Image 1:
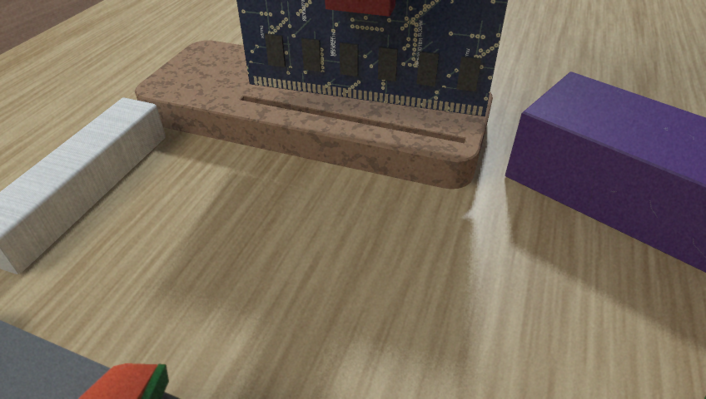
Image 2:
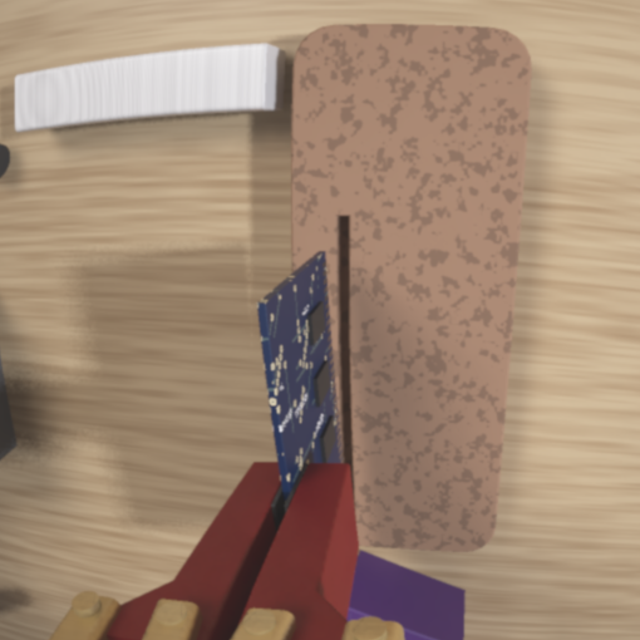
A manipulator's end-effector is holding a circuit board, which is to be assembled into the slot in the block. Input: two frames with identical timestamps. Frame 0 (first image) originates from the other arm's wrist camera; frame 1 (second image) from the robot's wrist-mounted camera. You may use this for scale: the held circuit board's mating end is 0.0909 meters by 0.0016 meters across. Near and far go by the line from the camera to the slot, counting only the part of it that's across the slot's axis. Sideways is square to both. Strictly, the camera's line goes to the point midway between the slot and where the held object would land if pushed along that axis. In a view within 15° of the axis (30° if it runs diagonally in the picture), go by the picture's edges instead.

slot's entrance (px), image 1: [347, 117]
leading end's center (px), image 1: [362, 98]
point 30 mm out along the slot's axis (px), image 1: [346, 45]
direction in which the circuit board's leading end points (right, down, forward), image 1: [0.00, 0.75, 0.66]
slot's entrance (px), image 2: [344, 389]
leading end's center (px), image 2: [336, 426]
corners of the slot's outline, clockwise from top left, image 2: [336, 219], [349, 219], [355, 529], [345, 528]
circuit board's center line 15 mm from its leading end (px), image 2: [325, 454]
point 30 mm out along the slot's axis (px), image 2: [319, 442]
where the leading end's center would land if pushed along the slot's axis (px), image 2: [344, 410]
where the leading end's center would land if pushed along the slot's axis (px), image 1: [361, 121]
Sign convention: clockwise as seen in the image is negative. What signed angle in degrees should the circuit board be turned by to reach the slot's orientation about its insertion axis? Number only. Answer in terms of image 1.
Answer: -3
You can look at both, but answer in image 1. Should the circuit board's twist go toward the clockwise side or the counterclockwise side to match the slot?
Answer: clockwise
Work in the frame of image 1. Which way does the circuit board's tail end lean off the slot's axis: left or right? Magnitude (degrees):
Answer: 0°
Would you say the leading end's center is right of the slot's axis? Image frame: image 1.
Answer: yes
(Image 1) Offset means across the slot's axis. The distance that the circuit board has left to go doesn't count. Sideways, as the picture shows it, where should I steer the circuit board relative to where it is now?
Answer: Further left
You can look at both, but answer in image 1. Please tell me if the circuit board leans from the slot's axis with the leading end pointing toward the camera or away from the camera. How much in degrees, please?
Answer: toward, 1°
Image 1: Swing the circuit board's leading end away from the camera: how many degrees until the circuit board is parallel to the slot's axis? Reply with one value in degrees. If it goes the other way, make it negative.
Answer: 1
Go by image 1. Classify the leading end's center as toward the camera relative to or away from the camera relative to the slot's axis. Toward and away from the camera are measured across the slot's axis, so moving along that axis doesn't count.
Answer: toward
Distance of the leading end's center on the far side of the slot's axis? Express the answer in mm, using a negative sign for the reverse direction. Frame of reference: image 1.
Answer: -2.2
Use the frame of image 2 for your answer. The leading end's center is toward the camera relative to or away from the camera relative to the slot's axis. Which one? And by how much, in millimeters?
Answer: away, 5.7 mm
